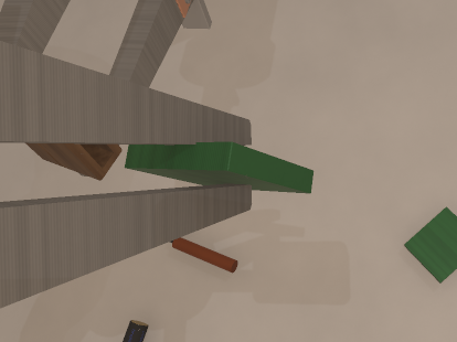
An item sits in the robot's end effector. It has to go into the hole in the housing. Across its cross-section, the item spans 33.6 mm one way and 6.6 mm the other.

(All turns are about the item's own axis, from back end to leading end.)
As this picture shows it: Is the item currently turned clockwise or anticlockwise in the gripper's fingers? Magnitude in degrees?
clockwise, 13.0 deg

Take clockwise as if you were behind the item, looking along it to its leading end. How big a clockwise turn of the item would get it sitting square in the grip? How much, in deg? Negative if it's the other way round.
-13.0

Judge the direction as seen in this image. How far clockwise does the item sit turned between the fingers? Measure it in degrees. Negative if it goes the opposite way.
13.0

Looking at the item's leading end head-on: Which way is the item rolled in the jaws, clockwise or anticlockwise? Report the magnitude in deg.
anticlockwise, 13.0 deg
